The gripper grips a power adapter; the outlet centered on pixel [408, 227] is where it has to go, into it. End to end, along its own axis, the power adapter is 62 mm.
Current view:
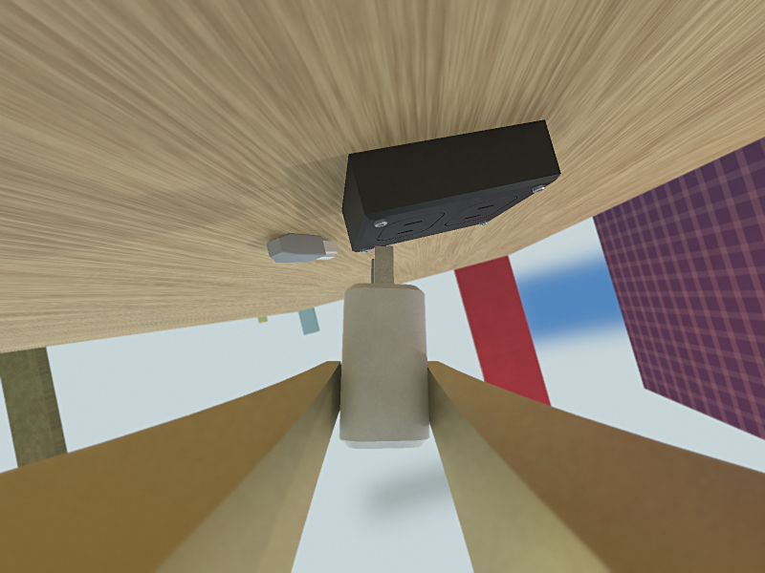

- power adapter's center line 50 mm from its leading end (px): [381, 399]

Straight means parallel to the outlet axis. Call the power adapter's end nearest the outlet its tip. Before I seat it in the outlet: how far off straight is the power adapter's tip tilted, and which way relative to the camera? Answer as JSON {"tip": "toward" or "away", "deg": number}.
{"tip": "away", "deg": 15}

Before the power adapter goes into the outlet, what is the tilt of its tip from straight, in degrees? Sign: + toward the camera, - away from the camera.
-15°
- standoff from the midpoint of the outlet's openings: 8.4 mm
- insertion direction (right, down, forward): [-0.25, -0.97, 0.05]

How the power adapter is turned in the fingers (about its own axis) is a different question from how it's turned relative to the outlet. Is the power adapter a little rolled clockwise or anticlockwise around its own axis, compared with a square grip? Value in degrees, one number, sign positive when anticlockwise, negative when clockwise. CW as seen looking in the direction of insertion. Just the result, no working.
-7

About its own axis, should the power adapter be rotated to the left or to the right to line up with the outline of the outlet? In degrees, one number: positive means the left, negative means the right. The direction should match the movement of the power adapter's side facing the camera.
-1

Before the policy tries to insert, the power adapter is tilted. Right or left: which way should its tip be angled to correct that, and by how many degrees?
Left, 13 degrees

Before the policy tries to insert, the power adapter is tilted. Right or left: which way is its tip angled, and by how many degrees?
Right, 13 degrees
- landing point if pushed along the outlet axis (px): [375, 230]
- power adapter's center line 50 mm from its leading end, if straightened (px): [417, 389]

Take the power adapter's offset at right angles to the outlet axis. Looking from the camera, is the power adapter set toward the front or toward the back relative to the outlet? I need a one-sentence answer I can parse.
It is set toward the front.

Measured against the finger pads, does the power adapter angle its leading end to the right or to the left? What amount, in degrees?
0 degrees
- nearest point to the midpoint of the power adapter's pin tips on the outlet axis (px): [414, 248]
